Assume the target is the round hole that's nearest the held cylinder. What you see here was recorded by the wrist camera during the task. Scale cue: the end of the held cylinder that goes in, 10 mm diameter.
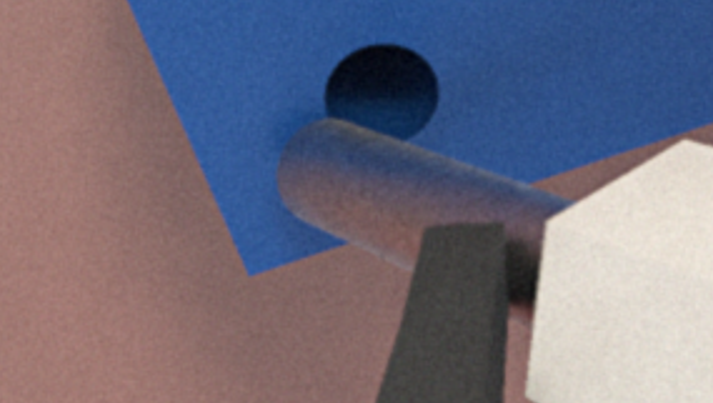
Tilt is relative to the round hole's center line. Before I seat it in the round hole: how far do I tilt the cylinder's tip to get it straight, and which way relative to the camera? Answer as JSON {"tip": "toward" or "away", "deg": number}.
{"tip": "toward", "deg": 13.8}

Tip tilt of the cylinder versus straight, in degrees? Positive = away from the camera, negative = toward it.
+13.8°

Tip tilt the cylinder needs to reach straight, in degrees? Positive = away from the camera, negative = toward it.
-13.8°

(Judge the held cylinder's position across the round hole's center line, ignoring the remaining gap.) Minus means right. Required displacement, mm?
-6.5 mm

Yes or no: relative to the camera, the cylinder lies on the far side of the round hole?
Yes

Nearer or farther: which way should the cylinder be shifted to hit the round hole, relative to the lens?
Nearer

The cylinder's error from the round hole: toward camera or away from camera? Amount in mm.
Away from camera, 5.4 mm.

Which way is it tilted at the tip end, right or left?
left

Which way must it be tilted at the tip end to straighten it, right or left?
right
